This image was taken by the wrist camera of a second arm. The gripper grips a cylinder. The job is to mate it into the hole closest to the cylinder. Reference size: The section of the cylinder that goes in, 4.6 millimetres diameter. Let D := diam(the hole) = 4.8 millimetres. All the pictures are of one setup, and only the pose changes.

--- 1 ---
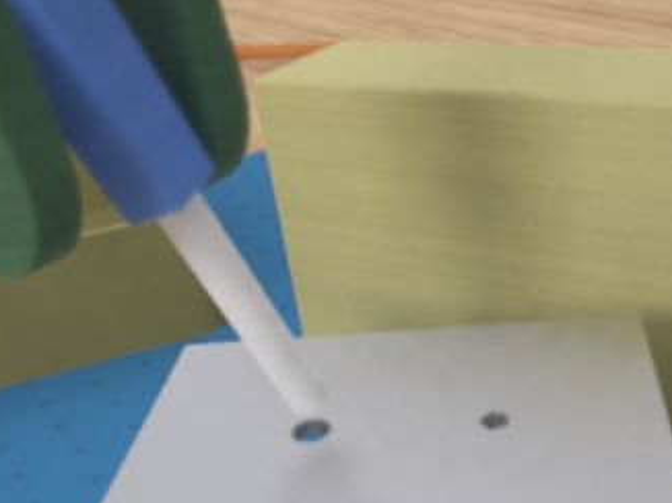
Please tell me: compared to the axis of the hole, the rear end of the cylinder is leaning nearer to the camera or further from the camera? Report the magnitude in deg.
nearer, 15°

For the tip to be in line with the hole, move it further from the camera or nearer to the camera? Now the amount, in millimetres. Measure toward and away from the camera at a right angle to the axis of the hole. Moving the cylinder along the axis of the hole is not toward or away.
further, 1 mm

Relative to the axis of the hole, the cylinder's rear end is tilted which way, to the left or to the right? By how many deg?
left, 16°
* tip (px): [309, 398]
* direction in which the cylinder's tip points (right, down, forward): [0.33, 0.58, 0.74]

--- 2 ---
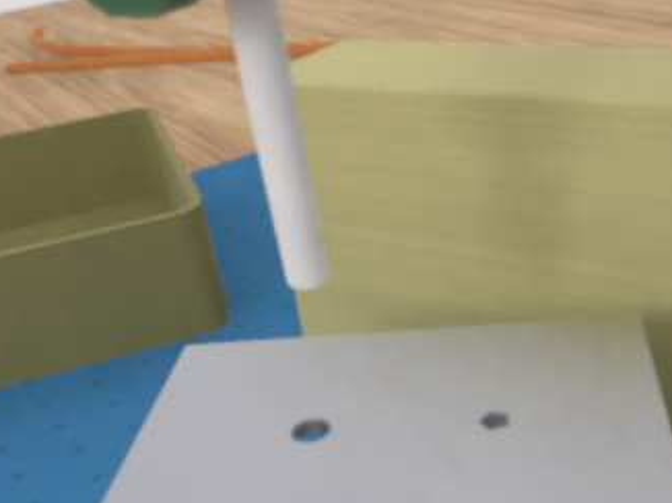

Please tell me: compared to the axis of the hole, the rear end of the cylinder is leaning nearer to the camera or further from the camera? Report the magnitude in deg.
nearer, 8°

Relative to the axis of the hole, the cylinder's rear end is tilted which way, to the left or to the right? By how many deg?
left, 1°
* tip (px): [308, 277]
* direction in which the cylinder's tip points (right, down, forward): [0.11, 0.74, 0.66]

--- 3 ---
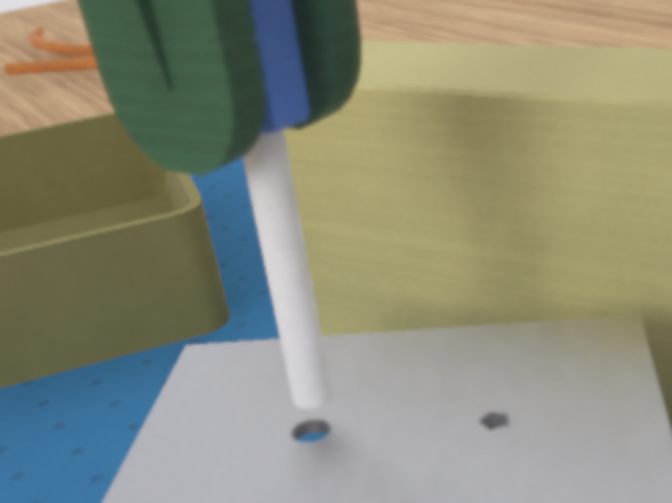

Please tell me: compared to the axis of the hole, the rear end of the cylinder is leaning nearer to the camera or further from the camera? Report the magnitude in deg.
further, 3°

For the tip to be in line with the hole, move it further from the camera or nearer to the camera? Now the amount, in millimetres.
nearer, 1 mm

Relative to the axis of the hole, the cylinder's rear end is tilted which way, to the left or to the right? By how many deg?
0°
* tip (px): [313, 398]
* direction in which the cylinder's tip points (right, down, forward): [0.12, 0.86, 0.50]

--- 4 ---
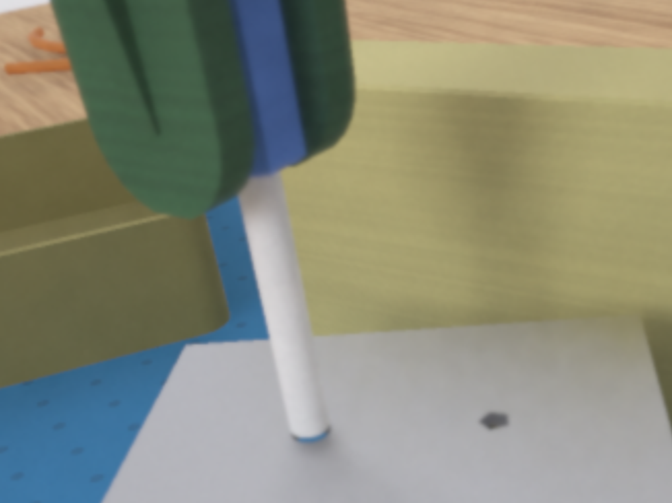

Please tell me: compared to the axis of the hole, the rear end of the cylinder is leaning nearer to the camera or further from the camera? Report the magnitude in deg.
0°

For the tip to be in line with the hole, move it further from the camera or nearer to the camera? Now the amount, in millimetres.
0 mm

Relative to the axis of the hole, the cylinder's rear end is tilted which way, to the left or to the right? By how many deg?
0°
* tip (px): [310, 425]
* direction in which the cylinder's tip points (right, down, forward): [0.12, 0.83, 0.55]
